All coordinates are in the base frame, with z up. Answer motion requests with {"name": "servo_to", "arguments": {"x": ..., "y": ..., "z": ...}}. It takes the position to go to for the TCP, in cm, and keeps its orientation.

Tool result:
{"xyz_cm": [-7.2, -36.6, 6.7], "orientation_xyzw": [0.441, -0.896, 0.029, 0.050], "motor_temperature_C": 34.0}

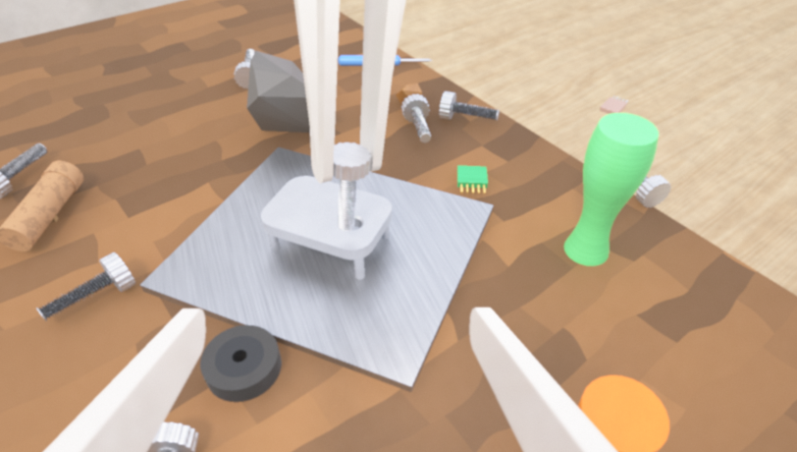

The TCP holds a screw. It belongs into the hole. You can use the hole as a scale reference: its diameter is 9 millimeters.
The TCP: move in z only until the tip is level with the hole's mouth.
{"name": "servo_to", "arguments": {"x": -7.2, "y": -36.6, "z": 5.8}}

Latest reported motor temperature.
34.0 C
